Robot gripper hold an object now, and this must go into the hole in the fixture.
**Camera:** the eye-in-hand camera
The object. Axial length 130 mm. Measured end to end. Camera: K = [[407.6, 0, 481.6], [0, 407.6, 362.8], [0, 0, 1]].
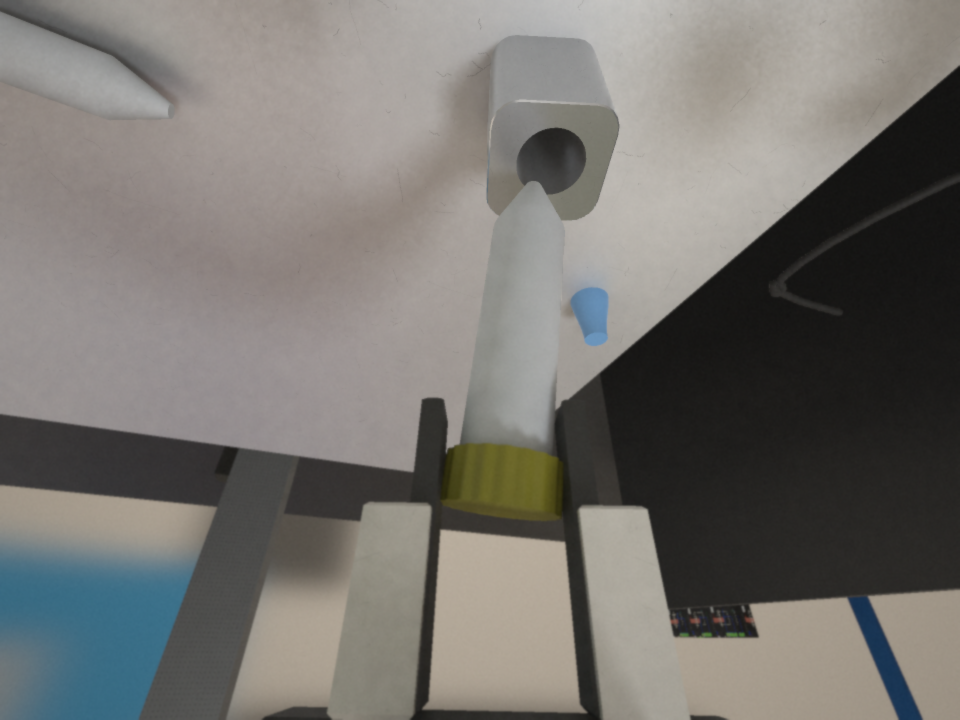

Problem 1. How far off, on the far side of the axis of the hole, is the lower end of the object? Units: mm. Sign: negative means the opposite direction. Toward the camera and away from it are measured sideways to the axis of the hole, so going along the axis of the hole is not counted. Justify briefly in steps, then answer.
Leading end at (533, 187), hole at (550, 163)
Gap along the axis ≈ 10.0 mm
Pushed straight in, it lands at (532, 174)
Its miss has a component of 6.9 px farther from the camera
Scale that way ≈ 2.17 px/mm
Offset = 6.9 / 2.17 = 3.2 mm
So: 3.2

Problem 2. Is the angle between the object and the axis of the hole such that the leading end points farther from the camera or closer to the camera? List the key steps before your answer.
Leading end at (533, 187)
50 mm back along its center line: (523, 283)
If it were straight, that would be at (541, 270)
The difference has a component of 11.5 px farther from the camera
At about 2.02 px/mm, that's 11.5 / 2.02 = 5.7 mm
Its tail end leans asin(5.7 / 50) = 7° that way, so its leading end points closer to the camera
So: Closer

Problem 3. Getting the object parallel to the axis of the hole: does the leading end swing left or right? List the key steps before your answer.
Leading end at (533, 187)
50 mm back along its center line: (523, 283)
If it were straight, that would be at (541, 270)
The difference has a component of 19.9 px left
At about 2.79 px/mm, that's 19.9 / 2.79 = 7.1 mm
Its tail end leans asin(7.1 / 50) = 8° that way, so its leading end points right
So: Left

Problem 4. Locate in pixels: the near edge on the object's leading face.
(532, 180)

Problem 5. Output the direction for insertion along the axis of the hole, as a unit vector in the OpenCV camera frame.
[0.02, -0.83, 0.56]

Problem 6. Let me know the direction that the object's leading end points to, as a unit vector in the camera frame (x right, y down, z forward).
[0.13, -0.89, 0.43]

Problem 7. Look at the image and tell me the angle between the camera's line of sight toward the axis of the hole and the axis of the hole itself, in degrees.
31°

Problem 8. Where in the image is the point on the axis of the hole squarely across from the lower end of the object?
(552, 177)
